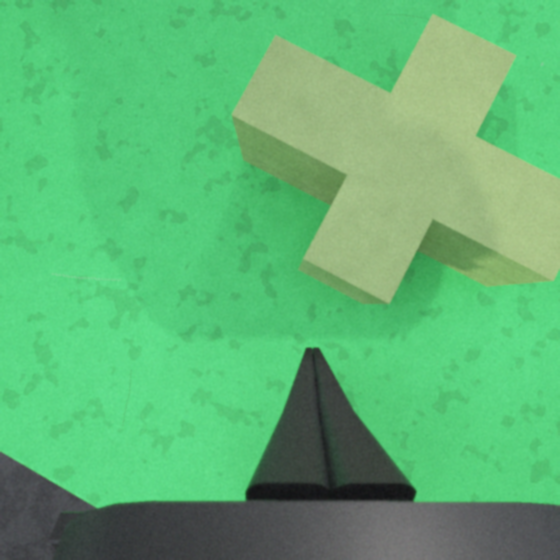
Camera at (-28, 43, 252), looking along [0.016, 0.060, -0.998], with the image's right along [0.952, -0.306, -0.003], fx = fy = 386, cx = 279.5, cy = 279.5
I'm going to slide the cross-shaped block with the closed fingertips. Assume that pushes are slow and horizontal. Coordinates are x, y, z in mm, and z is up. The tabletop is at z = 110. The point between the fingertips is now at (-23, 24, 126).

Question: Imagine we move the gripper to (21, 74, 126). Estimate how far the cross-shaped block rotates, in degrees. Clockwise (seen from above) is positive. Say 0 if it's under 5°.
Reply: 0
